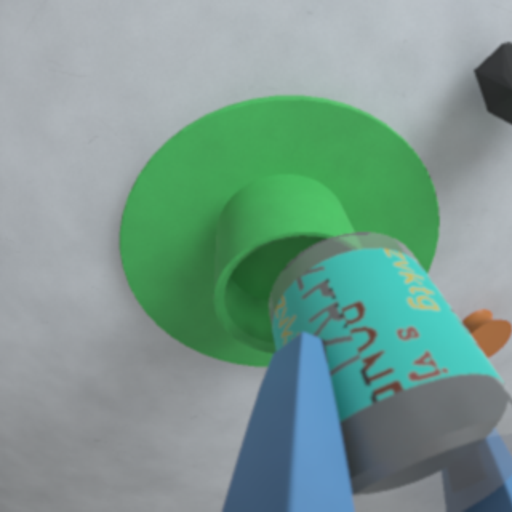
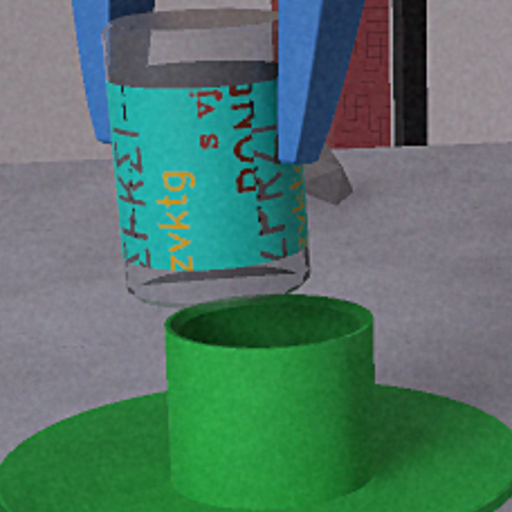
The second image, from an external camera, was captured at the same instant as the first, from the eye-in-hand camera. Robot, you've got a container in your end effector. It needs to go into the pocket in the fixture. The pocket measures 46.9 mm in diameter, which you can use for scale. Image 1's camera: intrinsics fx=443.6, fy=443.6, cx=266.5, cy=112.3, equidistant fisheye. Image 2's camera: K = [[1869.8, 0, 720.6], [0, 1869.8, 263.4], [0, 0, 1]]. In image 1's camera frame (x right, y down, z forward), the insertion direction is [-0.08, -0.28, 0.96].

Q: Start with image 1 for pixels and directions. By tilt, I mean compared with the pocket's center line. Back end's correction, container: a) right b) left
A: b
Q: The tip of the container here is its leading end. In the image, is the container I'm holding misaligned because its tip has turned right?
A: No
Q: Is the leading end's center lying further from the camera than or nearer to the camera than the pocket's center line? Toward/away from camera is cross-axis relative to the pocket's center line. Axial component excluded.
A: Nearer
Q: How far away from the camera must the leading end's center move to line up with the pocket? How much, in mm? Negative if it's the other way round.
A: 8
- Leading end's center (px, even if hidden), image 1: (345,293)
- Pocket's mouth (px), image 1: (296,299)
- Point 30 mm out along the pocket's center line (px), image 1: (310,367)
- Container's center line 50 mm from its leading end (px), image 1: (404,430)
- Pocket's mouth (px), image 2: (270,320)
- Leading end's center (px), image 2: (219,286)
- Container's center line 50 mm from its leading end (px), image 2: (203,91)
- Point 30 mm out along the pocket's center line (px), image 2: (267,208)
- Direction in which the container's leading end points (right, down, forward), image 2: [0.01, 0.97, 0.25]
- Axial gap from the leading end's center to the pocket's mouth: 13 mm
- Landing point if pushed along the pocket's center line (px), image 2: (221,334)
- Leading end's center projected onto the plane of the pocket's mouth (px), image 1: (336,269)
